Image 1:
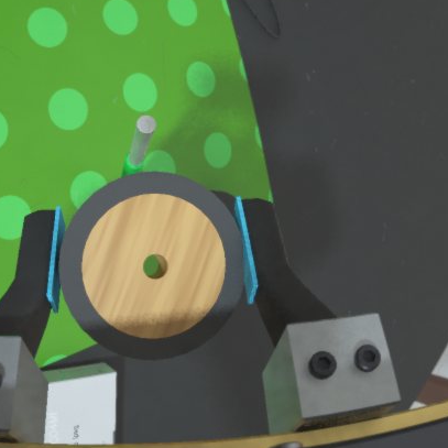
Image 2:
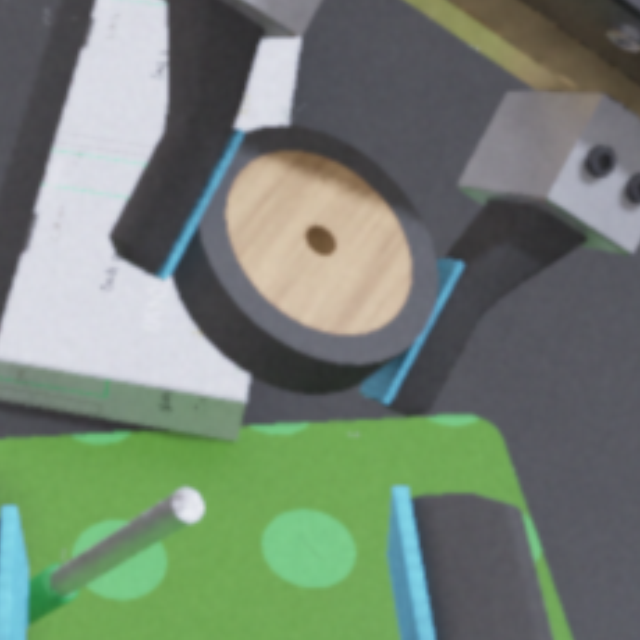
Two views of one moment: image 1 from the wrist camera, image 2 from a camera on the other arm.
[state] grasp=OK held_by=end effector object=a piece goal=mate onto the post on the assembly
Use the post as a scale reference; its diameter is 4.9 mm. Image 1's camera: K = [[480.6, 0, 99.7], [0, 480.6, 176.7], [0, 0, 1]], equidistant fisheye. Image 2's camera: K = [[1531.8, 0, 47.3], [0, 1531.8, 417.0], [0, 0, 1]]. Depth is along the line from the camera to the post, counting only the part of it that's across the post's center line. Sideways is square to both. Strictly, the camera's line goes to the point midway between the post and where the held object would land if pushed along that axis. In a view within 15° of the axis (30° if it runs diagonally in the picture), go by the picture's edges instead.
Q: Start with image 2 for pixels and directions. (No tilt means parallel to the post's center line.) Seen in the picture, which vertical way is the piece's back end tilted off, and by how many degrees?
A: Up, 4.3°
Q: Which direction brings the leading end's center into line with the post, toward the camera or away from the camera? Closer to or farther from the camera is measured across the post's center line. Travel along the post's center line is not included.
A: Toward
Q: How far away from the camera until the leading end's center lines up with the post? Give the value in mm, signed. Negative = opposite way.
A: -30.0
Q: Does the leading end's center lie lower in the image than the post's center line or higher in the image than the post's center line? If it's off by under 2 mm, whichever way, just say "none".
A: Higher
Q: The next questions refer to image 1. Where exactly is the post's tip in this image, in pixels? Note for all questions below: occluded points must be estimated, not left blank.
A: (146, 124)
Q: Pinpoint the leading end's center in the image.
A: (147, 264)
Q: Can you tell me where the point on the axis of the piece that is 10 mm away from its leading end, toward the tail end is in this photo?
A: (154, 266)
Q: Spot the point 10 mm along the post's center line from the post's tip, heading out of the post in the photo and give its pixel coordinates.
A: (150, 112)
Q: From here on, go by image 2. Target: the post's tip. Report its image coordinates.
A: (187, 504)
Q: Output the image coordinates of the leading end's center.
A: (283, 277)
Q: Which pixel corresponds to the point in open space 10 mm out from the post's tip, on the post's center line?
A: (223, 482)
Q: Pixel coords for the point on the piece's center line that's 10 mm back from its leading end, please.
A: (318, 243)
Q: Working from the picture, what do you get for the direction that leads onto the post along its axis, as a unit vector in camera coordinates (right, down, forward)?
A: [-0.41, 0.35, 0.84]
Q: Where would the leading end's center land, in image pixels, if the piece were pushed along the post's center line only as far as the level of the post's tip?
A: (245, 307)
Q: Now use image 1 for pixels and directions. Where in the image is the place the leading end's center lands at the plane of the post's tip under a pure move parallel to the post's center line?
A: (142, 264)
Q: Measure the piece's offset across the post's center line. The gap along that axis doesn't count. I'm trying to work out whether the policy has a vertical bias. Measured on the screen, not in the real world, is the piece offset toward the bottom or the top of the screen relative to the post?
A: Bottom
